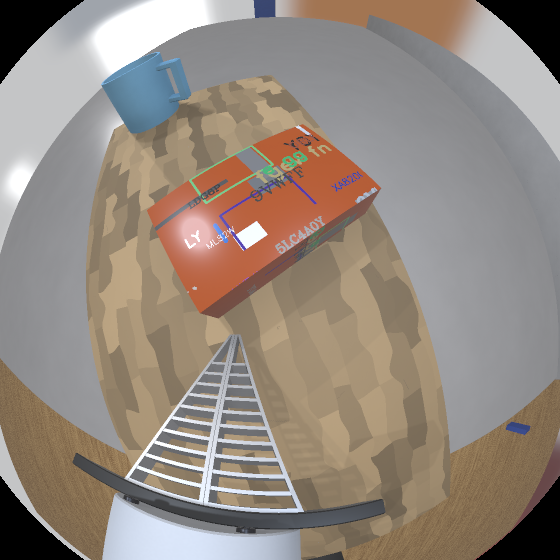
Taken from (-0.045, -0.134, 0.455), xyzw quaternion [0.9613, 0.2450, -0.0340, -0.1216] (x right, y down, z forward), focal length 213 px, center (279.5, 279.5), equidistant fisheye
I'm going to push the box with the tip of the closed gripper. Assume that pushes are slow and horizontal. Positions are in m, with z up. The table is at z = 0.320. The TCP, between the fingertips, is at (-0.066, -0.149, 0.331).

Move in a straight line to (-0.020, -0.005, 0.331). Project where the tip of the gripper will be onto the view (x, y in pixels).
(386, 194)

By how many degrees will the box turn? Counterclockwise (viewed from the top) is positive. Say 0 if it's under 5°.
0
